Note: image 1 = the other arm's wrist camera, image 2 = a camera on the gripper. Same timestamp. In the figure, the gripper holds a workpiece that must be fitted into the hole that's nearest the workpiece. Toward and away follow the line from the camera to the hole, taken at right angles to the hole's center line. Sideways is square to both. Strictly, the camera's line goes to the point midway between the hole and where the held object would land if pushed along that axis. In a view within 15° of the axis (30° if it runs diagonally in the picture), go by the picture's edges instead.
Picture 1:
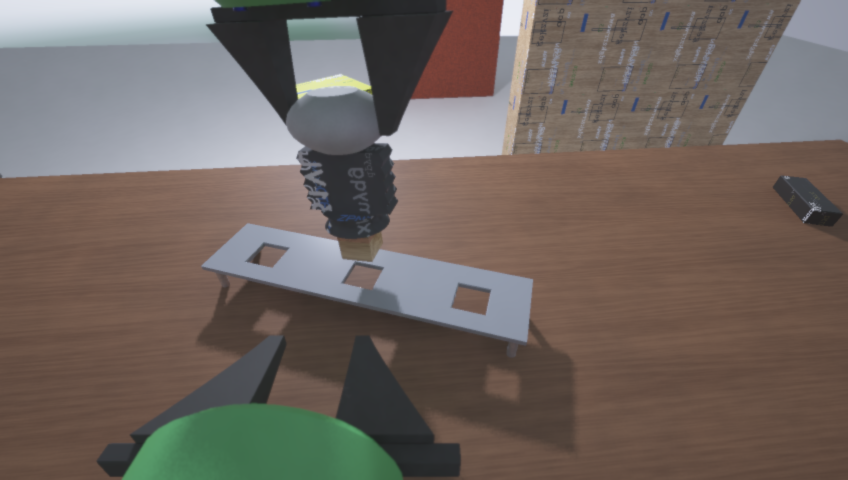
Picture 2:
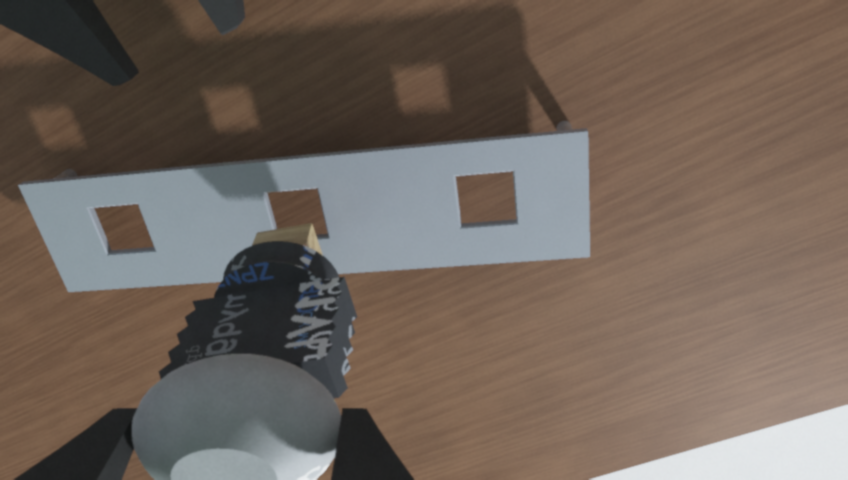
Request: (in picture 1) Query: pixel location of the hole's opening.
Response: [363, 275]
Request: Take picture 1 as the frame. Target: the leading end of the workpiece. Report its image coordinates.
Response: [363, 251]
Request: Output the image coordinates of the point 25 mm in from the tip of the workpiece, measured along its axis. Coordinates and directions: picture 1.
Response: [356, 214]
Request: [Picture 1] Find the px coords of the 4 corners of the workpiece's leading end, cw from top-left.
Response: [354, 242], [382, 244], [372, 262], [343, 259]
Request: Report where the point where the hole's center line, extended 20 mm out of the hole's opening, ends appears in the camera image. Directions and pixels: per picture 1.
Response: [359, 249]
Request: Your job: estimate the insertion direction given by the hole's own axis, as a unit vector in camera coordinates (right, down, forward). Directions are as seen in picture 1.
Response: [0.00, 0.77, 0.64]
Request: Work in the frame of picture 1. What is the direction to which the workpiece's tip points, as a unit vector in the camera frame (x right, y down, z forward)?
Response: [0.06, 0.82, 0.56]
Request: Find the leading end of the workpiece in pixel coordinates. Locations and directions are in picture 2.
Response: [293, 249]
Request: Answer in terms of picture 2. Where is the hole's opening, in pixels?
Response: [296, 215]
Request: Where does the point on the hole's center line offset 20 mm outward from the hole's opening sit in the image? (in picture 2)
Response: [279, 244]
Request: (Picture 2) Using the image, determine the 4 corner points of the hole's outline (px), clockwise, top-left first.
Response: [263, 193], [316, 188], [328, 237], [276, 241]
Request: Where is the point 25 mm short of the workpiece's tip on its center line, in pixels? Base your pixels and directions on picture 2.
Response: [279, 296]
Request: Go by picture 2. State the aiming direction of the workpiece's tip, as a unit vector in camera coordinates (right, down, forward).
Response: [0.00, -0.54, 0.84]
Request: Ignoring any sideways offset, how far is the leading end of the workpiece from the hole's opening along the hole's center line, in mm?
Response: 13.0 mm
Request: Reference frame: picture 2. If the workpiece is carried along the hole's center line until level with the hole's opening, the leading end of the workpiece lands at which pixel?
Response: [303, 230]
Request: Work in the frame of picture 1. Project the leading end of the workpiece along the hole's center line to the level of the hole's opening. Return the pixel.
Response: [365, 267]
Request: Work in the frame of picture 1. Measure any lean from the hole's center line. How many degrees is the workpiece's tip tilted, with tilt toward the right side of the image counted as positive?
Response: 2.1°
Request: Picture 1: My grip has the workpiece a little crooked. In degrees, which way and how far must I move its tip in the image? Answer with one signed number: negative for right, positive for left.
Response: 2.1°
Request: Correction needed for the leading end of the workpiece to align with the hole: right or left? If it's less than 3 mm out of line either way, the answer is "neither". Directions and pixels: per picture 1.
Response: neither
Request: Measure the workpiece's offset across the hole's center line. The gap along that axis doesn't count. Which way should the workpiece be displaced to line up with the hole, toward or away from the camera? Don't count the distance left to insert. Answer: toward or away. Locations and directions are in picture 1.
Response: toward
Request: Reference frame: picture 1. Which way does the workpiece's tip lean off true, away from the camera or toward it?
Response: Toward
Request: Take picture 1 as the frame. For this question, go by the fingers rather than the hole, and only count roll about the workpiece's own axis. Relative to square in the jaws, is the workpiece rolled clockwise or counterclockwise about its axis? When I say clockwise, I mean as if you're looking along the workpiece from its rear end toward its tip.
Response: counterclockwise
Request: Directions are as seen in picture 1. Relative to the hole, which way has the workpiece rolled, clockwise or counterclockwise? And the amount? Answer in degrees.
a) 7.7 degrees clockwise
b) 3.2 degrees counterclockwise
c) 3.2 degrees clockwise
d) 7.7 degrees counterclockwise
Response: b
